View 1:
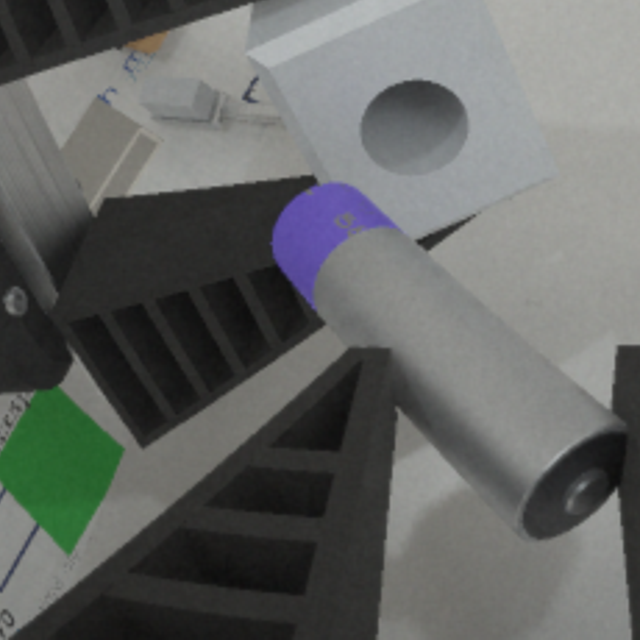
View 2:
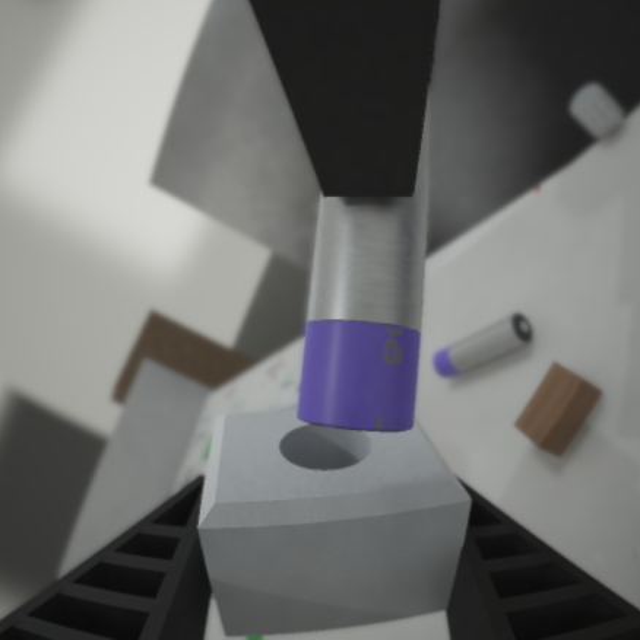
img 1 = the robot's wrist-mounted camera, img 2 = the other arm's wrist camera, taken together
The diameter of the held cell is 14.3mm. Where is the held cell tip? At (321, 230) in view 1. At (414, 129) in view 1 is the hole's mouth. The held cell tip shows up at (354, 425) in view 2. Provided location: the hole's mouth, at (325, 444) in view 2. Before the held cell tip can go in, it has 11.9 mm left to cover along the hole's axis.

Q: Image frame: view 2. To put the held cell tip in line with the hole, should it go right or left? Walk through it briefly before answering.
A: Tip at (354, 425), hole at (325, 444)
Gap along the axis ≈ 11.9 mm
Pushed straight in, it lands at (353, 501)
Its miss has a component of 27.5 px right
Scale that way ≈ 6.83 px/mm
Offset = 27.5 / 6.83 = 4.0 mm
So: left
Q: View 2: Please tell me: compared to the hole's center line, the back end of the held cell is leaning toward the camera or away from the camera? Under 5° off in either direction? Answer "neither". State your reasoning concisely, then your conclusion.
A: If it were straight, the held cell would be seen about 61° from end-on
It's seen about 85° from end-on
Its back end leans 85 - 61 = 24° away from the camera, so its tip points toward the camera
So: away
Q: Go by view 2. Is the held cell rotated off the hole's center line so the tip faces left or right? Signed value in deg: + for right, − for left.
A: -6
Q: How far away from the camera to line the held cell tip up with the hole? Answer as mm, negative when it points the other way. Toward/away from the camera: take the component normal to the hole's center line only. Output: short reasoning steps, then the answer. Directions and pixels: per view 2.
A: View 2: tip at (354, 425), hole at (325, 444)
View 1: tip at (321, 230), hole at (414, 129)
Let g be the gap along the axis, d the offset away from view 2's camera, and s the offset to the right in view 2
s ≈ 4.0 mm
In view 2 it looks 2.3 mm out along the axis: 0.85 g + 0.52 d - 0.02 s = 2.3
In view 1 it looks -14.7 mm across the axis (right is positive): 1.0 d + 0.05 s = -14.7
Solving: g = 11.9 mm, d = -14.9 mm
So: 14.9
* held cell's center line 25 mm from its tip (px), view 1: (427, 341)
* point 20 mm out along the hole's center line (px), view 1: (434, 209)
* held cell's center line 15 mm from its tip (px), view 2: (365, 304)
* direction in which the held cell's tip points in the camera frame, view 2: [-0.10, 0.97, -0.20]
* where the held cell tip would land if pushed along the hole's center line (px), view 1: (319, 182)
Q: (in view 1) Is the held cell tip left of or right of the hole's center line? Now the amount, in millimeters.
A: left, 14.0 mm
